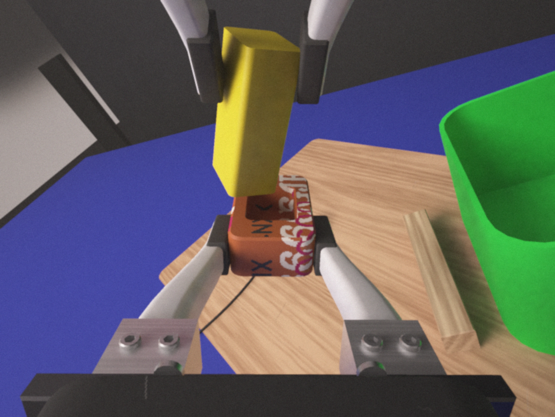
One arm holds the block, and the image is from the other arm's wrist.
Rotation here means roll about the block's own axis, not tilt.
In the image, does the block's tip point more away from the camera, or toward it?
away

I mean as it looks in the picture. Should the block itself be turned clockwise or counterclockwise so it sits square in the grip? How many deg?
clockwise, 23°

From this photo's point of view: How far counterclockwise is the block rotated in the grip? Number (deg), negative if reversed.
23

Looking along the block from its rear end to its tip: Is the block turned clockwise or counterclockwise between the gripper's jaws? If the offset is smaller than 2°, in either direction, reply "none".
counterclockwise

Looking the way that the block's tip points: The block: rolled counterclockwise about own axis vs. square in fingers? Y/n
yes
